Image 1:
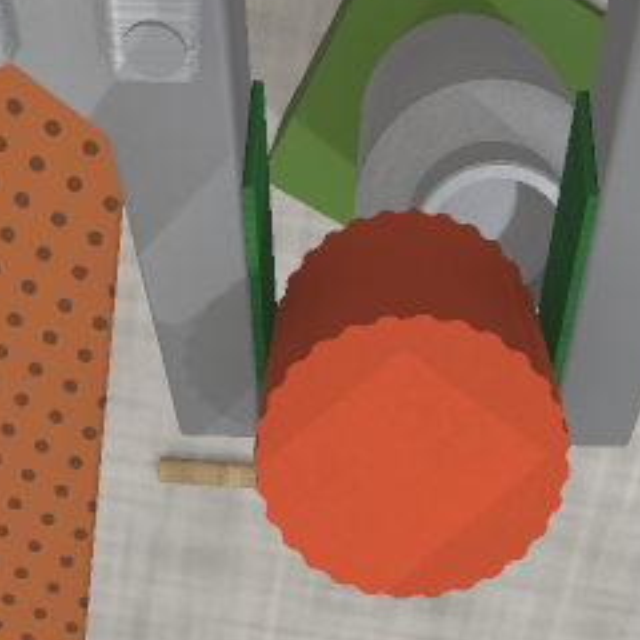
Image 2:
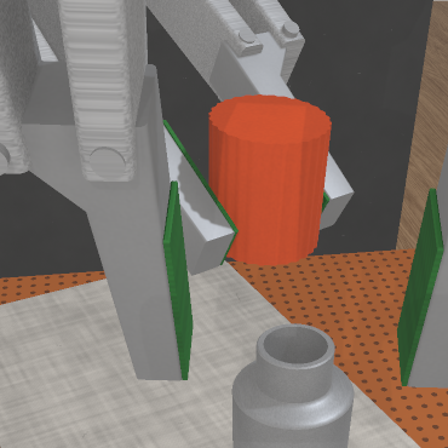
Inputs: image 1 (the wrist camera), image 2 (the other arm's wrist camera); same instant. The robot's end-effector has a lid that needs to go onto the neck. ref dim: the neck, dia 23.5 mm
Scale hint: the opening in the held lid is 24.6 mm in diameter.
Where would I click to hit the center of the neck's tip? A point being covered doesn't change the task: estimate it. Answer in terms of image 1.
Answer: (496, 252)

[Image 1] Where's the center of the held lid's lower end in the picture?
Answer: (405, 338)

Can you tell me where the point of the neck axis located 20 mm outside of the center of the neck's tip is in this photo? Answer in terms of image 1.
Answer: (508, 298)

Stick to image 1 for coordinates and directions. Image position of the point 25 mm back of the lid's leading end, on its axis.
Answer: (410, 441)

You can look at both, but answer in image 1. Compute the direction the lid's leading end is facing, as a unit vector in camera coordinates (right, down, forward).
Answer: [0.00, -0.53, 0.85]

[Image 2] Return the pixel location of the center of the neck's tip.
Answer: (295, 344)

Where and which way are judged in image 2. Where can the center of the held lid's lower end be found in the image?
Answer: (263, 236)

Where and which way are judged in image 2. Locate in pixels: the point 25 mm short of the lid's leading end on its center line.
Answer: (269, 139)

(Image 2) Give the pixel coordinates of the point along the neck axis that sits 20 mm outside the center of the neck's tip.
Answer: (299, 285)

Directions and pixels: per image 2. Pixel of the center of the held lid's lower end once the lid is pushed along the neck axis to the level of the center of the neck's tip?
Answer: (261, 358)

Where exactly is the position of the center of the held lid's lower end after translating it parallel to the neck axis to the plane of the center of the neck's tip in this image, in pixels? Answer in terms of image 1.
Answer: (401, 243)

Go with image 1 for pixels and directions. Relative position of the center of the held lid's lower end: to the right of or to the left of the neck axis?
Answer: Left

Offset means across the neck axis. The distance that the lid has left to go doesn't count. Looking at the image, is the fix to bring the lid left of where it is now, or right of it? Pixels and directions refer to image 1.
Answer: The fix is to bring it right.

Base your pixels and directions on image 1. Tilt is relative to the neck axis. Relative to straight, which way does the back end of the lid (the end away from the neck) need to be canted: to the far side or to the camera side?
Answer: Camera side

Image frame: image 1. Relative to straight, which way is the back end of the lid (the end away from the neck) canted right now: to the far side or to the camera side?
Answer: Far side

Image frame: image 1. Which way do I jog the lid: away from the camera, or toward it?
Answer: away

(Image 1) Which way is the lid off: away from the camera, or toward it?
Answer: toward
